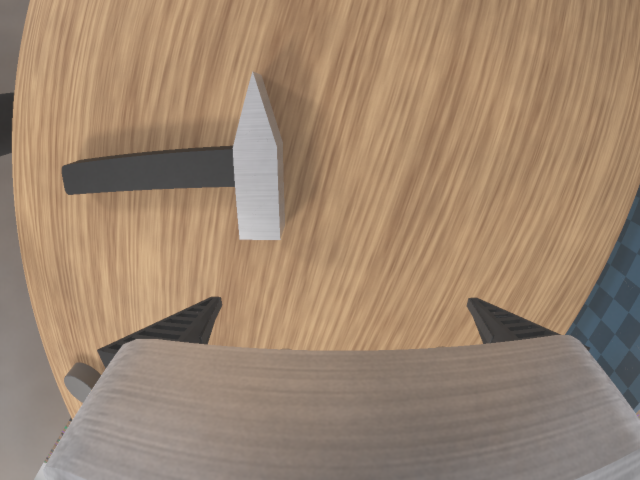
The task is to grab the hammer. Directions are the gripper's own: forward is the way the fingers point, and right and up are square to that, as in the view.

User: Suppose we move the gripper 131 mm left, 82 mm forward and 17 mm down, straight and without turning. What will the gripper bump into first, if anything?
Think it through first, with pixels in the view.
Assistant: Path of the gripper's tip: (347, 304) to (149, 249)
Height above the table: 124 mm to 42 mm
Nothing is in the way.
Answer: Nothing

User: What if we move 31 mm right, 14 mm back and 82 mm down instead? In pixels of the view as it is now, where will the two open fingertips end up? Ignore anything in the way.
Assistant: (302, 446) and (485, 433)

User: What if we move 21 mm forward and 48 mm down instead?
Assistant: (246, 353) and (432, 353)
